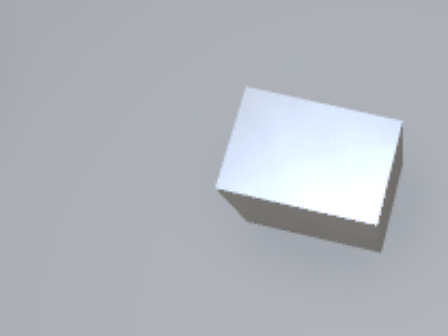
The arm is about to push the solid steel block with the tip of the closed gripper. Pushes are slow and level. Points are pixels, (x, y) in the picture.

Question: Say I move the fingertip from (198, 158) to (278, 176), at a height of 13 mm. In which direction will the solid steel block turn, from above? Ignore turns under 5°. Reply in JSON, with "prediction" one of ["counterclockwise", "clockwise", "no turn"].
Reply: {"prediction": "no turn"}

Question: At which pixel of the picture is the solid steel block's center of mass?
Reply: (318, 175)
